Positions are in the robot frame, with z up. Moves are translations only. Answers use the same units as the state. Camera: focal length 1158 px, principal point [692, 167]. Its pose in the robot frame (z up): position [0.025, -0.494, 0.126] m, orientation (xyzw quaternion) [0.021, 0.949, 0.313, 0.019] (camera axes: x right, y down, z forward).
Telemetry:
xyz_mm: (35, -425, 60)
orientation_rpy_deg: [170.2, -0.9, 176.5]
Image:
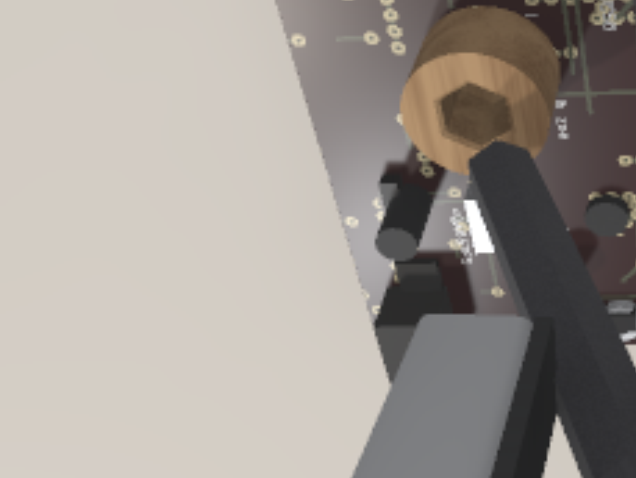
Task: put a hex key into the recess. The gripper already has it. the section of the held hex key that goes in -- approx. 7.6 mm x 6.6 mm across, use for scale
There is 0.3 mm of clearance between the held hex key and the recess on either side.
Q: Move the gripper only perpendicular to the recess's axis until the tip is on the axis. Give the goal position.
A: (37, -429, 60)
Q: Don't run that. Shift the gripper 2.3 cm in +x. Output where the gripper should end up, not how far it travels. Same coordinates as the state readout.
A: (58, -425, 60)
